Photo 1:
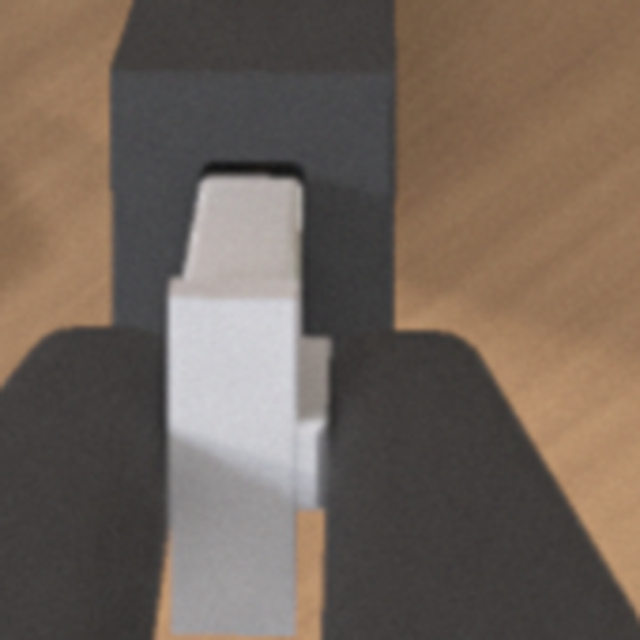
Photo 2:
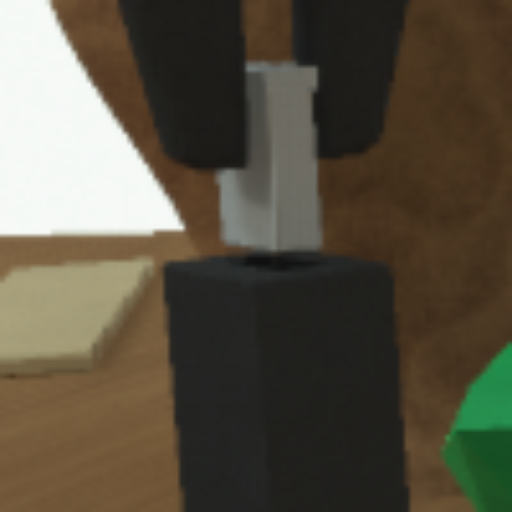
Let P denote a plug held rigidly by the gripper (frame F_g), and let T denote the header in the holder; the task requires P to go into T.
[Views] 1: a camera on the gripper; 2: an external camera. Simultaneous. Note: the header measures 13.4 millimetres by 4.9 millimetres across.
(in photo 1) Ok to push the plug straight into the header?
Yes. It's lined up and straight, so guide it straight in.

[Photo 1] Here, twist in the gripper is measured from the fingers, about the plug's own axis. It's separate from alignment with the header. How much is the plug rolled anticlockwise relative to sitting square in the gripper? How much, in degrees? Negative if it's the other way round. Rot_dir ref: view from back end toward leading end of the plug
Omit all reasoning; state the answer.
0

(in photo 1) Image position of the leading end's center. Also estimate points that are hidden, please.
[251, 309]

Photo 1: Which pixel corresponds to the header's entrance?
[252, 297]

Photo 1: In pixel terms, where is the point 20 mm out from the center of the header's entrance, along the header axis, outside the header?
[229, 497]

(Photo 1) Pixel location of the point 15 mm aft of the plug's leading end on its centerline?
[234, 456]

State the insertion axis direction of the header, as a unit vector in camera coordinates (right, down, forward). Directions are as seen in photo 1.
[0.01, -0.19, 0.98]

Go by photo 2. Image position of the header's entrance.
[273, 262]

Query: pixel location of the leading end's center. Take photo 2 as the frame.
[272, 246]

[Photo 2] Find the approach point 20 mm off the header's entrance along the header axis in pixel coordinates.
[256, 41]

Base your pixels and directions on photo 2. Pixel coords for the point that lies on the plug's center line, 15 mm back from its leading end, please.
[259, 80]

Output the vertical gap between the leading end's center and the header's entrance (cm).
0.15 cm

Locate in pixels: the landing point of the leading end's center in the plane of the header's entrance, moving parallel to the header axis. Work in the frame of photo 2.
[273, 262]

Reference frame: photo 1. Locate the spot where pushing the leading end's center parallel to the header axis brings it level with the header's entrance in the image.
[252, 297]
